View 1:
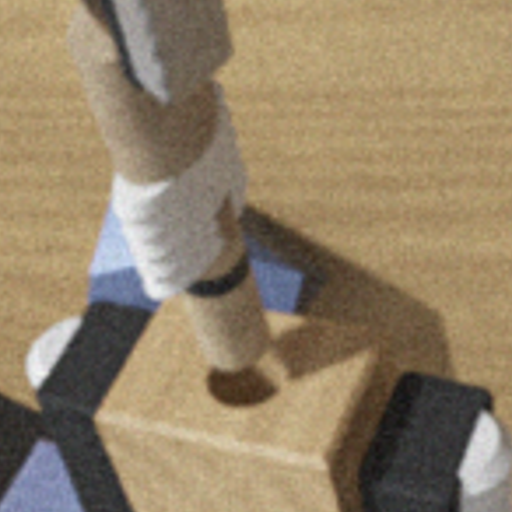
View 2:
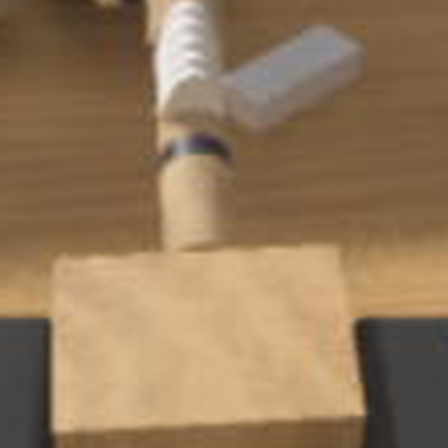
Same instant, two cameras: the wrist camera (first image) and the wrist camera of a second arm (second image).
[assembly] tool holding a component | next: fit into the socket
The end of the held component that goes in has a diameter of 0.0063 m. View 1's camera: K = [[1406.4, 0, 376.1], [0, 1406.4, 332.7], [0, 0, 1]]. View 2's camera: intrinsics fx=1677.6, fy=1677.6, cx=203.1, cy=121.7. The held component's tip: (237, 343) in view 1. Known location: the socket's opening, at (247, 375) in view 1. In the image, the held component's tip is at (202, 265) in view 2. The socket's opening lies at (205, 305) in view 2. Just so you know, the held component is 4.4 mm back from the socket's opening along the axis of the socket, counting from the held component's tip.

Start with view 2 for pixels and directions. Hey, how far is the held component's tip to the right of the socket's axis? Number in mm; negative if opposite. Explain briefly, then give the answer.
Tip at (202, 265), socket at (205, 305)
Gap along the axis ≈ 4.4 mm
Pushed straight in, it lands at (205, 306)
Its miss has a component of 0.2 px to the right
Scale that way ≈ 12.1 px/mm
Offset = 0.2 / 12.1 = 0.0 mm
Final answer: 0.0

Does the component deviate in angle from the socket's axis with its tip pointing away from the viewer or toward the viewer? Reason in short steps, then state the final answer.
Tip at (202, 265)
20 mm back along its center line: (190, 91)
If it were straight, that would be at (188, 98)
The difference has a component of 6.8 px toward the viewer
At about 7.66 px/mm, that's 6.8 / 7.66 = 0.9 mm
Its rear end leans asin(0.9 / 20) = 3° that way, so its tip points away from the viewer
Final answer: Away
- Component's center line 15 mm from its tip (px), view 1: (197, 225)
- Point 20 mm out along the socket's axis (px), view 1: (197, 213)
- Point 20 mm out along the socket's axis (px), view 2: (191, 131)
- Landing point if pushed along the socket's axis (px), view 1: (247, 375)

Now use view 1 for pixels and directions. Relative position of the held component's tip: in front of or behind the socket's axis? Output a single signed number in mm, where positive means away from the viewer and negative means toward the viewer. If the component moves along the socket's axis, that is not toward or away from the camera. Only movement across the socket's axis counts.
0.0
